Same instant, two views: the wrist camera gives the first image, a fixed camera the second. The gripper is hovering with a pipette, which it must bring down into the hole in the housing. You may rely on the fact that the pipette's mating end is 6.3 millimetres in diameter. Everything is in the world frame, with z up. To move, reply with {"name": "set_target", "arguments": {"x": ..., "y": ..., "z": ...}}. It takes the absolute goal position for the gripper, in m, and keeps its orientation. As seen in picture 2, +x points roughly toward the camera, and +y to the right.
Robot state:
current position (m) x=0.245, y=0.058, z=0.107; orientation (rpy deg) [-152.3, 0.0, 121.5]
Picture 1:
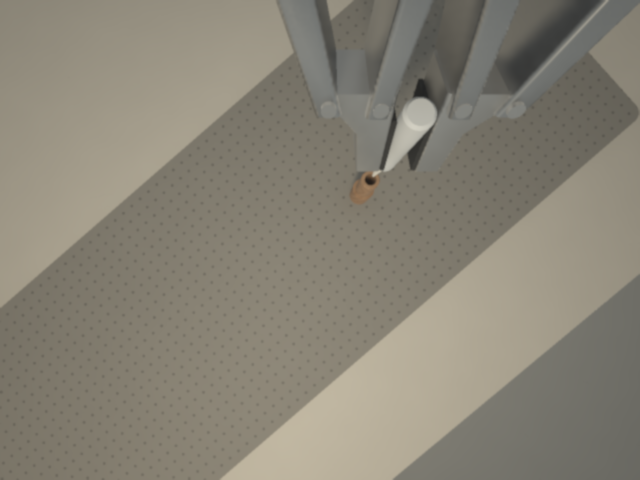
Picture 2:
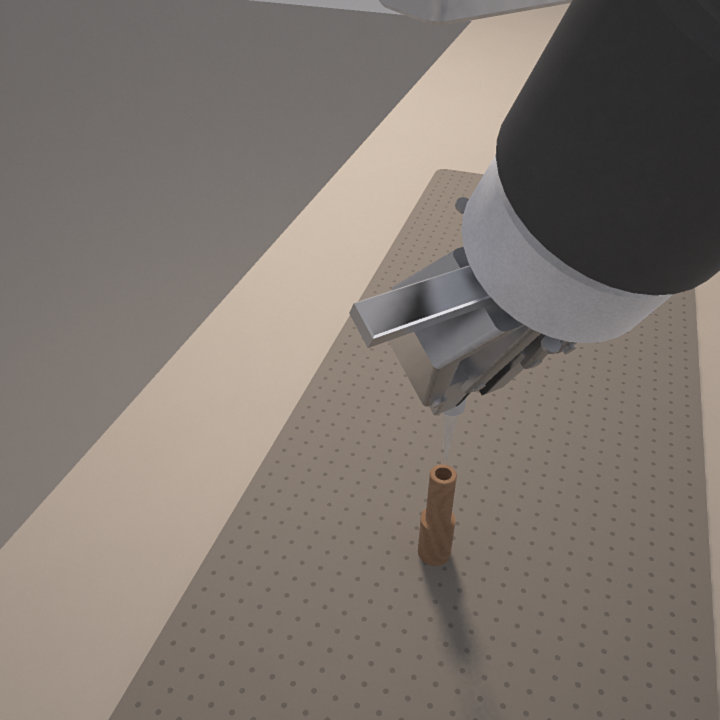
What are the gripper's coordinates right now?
x=0.245, y=0.058, z=0.107
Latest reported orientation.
[-152.3, 0.0, 121.5]
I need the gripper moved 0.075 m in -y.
{"name": "set_target", "arguments": {"x": 0.245, "y": -0.017, "z": 0.107}}
